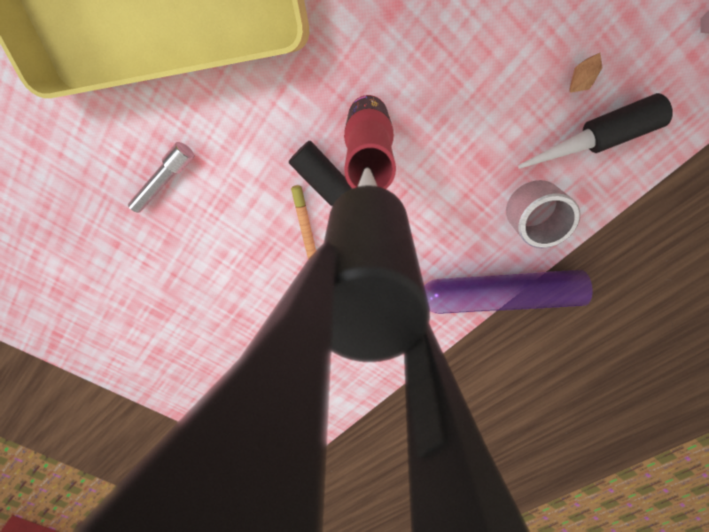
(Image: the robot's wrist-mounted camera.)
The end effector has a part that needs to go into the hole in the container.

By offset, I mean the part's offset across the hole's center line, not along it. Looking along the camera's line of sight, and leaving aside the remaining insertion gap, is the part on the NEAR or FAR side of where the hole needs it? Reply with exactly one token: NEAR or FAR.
NEAR
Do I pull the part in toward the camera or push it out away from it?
Push it out away from the camera, 1.5 mm.
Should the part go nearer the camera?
No
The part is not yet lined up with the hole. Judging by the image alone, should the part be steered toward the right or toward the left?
Toward the right
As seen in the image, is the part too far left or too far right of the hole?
Too far left
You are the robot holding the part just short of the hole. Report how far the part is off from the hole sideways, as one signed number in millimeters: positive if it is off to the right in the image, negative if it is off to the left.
-1.0 mm
